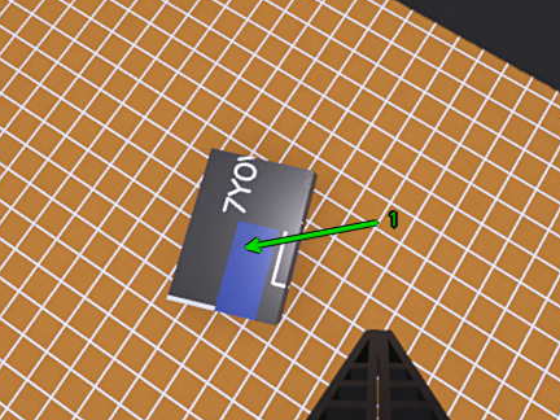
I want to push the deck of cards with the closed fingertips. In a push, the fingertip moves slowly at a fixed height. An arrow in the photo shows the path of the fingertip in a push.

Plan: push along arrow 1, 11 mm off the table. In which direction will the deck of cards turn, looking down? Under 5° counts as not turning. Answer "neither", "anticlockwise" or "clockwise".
clockwise
